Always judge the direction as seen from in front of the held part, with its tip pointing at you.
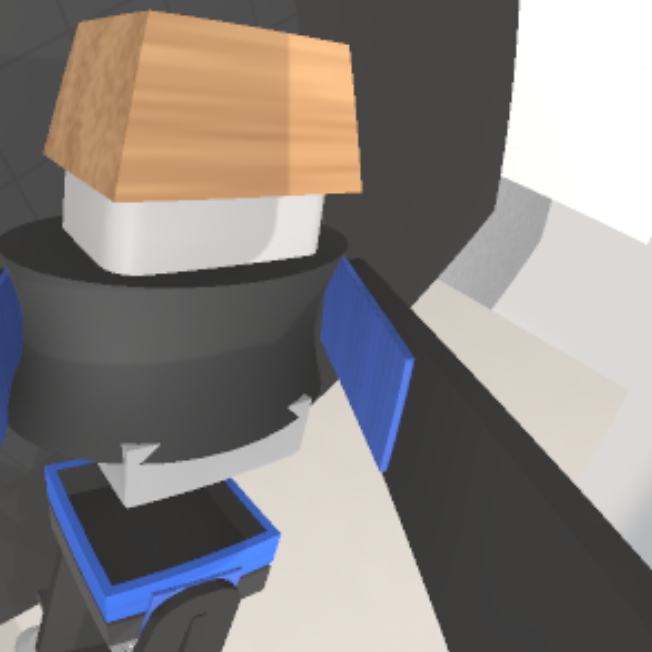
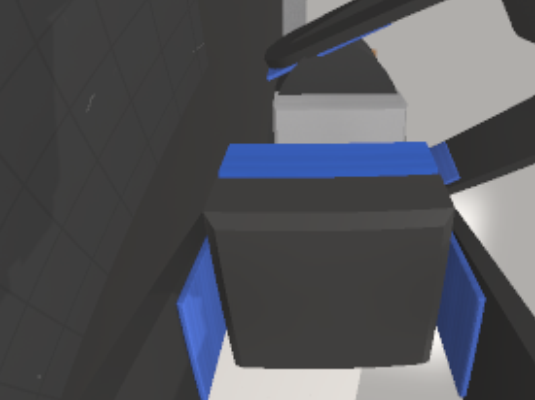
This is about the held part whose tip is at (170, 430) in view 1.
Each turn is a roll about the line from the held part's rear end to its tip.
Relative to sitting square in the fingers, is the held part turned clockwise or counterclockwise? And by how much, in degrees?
27° clockwise

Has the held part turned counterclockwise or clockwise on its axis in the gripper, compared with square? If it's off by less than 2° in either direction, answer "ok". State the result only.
clockwise
